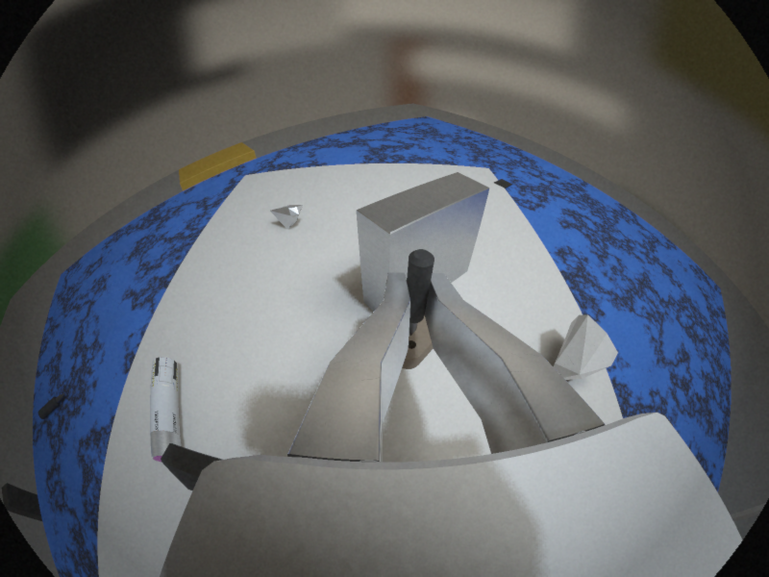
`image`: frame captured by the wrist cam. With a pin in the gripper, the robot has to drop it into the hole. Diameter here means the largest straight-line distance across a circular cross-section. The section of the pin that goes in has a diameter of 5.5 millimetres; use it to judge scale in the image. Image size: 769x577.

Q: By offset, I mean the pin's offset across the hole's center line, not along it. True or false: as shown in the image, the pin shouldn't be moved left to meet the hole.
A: True
